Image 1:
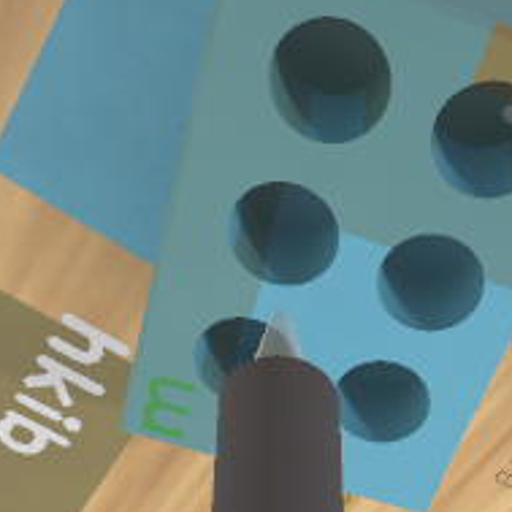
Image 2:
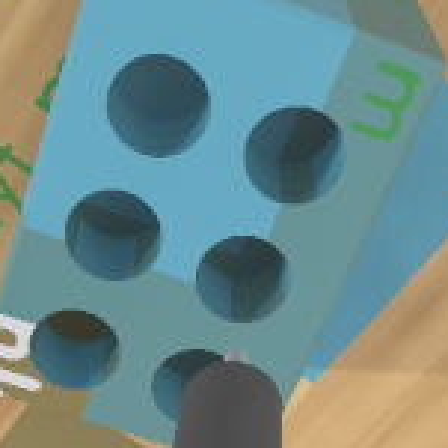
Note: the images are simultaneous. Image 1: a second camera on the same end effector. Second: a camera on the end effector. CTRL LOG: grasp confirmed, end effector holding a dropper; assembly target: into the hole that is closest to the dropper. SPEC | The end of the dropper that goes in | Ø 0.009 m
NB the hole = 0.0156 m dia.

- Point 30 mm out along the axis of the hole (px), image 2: x=247, y=376
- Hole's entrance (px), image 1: x=283, y=235
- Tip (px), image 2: x=237, y=352
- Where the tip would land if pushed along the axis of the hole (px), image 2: x=235, y=283
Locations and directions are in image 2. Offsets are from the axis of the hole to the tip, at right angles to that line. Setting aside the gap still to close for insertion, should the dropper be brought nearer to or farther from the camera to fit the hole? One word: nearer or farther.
nearer
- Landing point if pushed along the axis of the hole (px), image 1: x=292, y=230
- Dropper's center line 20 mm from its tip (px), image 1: x=279, y=419
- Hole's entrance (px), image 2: x=242, y=280
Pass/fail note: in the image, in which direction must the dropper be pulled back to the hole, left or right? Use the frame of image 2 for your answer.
Right
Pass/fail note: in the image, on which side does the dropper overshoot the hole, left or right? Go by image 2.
Left
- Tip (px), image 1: x=280, y=314
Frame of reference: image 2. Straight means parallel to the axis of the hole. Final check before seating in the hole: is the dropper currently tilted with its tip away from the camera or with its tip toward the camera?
It is tilted with its tip 5° away from the camera.
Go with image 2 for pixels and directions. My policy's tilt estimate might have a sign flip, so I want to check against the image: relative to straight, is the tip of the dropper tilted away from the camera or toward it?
The tip is tilted away from the camera.
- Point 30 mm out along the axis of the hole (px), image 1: x=265, y=354
